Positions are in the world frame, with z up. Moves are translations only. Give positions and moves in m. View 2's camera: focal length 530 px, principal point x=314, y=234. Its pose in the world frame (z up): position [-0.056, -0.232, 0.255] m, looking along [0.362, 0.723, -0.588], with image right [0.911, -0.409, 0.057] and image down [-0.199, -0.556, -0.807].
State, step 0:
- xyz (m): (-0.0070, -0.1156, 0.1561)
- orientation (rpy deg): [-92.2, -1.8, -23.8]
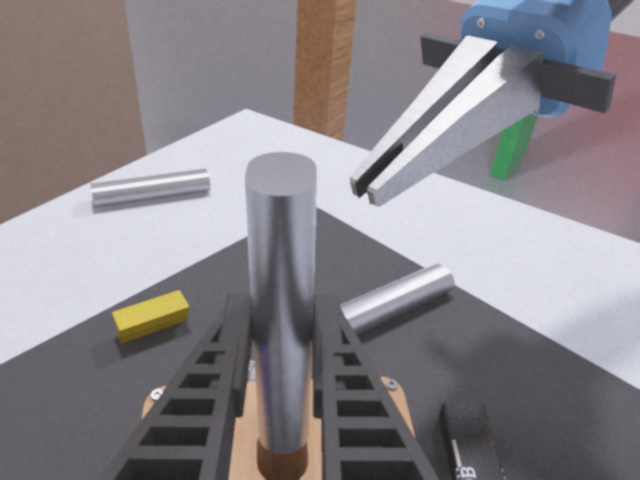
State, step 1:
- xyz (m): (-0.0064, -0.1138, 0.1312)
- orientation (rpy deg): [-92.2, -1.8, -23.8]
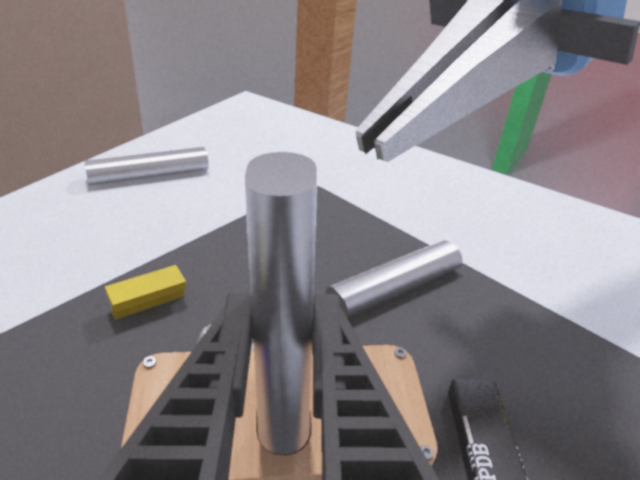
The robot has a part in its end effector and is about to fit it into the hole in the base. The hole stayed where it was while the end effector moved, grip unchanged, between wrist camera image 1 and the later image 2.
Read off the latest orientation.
[-92.2, -1.8, -23.8]
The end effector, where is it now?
(-0.0064, -0.1138, 0.1312)
